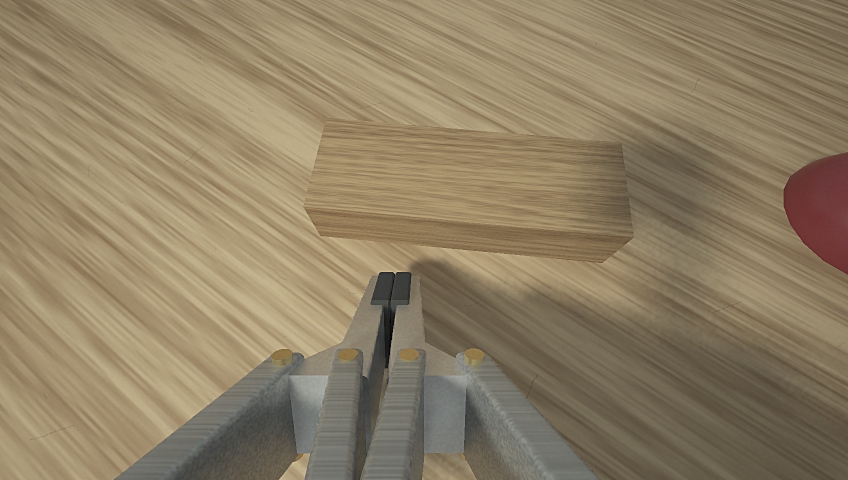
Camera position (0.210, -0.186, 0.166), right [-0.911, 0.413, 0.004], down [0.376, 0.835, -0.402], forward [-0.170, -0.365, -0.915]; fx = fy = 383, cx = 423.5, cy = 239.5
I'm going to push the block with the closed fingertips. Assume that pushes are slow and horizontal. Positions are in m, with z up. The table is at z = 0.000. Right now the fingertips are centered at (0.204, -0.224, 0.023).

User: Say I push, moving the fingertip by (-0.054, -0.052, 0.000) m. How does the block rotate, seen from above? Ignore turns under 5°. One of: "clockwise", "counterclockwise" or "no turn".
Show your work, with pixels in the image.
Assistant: The push goes from (395, 302) to (460, 151).
In the image, it goes mostly up.
The center of mass is at (465, 191). Projected to the push's height, it's at (467, 180).
The push's line passes left of the center of mass.
Pushing up, left of the center of mass, turns it clockwise.
Answer: clockwise
